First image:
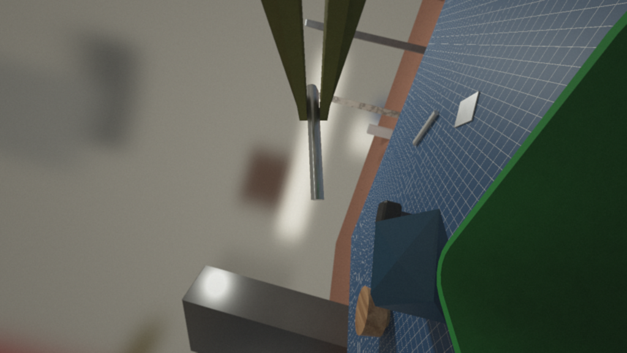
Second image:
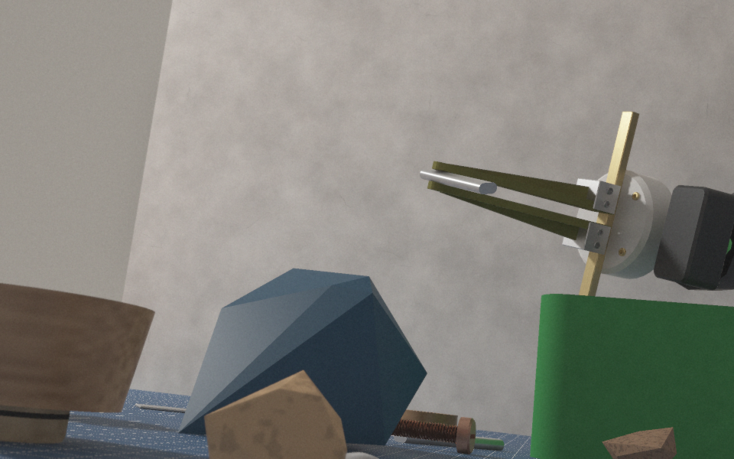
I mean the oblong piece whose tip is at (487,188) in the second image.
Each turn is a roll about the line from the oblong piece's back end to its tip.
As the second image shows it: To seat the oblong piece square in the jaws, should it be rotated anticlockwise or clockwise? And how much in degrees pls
Clockwise, 15°
